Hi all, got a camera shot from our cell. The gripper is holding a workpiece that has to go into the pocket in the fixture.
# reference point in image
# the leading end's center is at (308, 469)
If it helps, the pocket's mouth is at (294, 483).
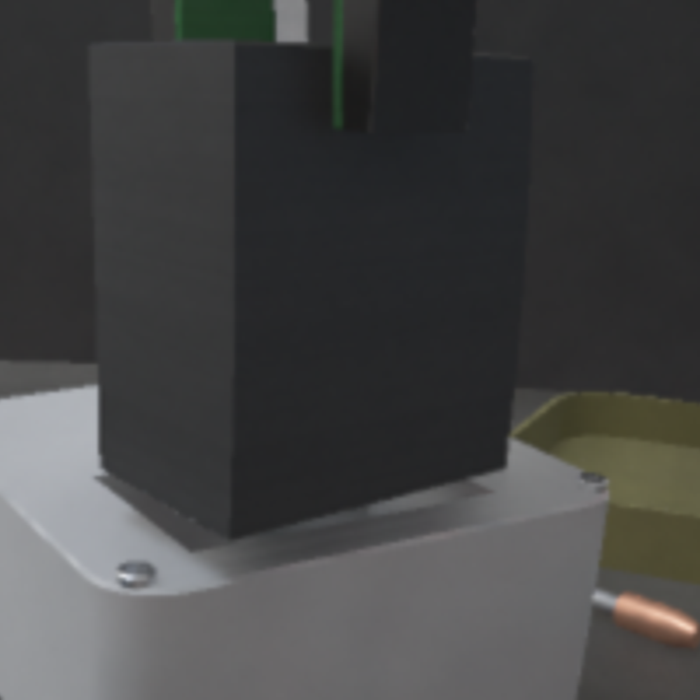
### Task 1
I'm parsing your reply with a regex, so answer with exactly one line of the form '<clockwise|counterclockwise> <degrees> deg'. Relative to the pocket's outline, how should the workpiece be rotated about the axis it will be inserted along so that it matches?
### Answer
clockwise 7 deg
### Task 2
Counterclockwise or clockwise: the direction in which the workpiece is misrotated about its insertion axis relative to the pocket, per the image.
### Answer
counterclockwise
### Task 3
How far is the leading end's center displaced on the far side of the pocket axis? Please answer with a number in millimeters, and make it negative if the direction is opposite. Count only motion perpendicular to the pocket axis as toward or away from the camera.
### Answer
-13.8
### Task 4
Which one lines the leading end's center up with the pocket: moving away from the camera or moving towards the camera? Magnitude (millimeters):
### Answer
away, 13.8 mm
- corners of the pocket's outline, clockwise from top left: (92, 476), (371, 431), (495, 492), (190, 552)
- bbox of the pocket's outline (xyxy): [92, 431, 495, 552]
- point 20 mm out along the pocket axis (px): (297, 368)
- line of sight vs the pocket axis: 70 degrees
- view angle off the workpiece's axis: 70 degrees
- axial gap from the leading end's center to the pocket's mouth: 7.5 mm
